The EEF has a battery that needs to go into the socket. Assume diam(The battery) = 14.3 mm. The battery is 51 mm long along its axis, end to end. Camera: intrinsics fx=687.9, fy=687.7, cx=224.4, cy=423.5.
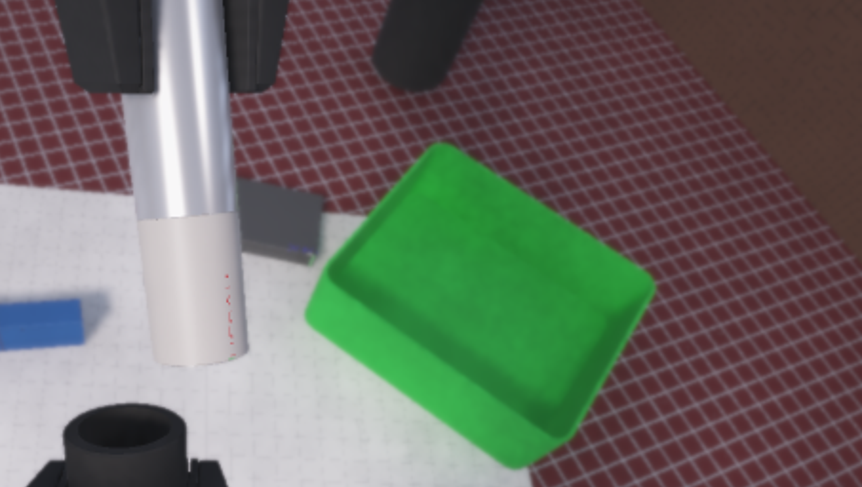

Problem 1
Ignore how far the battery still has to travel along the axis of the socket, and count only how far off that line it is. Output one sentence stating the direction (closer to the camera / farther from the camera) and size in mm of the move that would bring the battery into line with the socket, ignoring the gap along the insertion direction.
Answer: Move it 3 mm farther from the camera.
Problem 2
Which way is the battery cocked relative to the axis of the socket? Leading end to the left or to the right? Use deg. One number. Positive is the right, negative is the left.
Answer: 4.1
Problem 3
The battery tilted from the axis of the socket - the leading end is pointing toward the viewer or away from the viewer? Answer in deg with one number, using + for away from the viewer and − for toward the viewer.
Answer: -7.9
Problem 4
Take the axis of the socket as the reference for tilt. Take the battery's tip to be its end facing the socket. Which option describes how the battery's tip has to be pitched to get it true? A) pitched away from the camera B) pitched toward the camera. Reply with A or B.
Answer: A
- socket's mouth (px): (125, 426)
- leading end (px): (201, 356)
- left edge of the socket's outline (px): (77, 428)
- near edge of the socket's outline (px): (123, 447)
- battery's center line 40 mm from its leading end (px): (171, 56)
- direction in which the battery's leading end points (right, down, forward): [0.09, 0.95, 0.31]
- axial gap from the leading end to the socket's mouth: 12 mm
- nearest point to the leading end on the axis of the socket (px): (119, 352)
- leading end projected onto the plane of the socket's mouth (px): (202, 431)
